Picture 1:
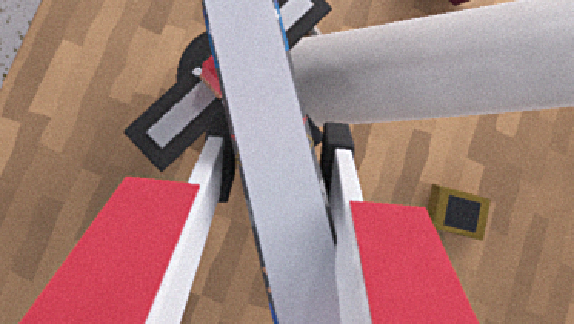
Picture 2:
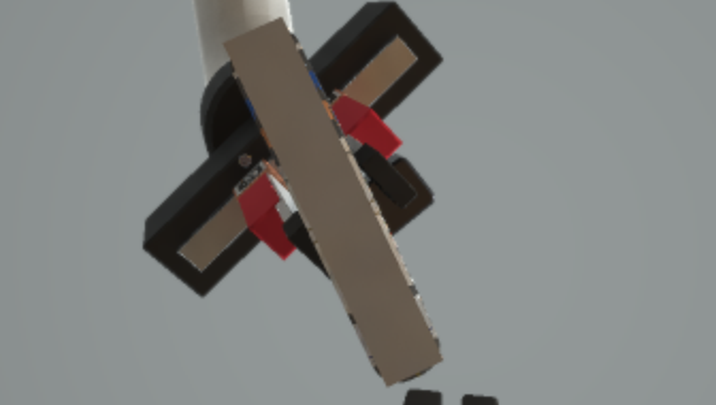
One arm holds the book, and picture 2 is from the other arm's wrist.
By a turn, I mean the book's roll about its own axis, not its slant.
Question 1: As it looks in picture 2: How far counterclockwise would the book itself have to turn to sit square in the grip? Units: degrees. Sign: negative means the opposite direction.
20
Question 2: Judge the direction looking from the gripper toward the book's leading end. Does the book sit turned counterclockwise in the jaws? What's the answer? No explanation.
yes
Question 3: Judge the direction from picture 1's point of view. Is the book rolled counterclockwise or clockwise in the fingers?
counterclockwise
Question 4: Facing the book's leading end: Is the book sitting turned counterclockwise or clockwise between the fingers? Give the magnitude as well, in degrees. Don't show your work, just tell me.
clockwise, 20 degrees
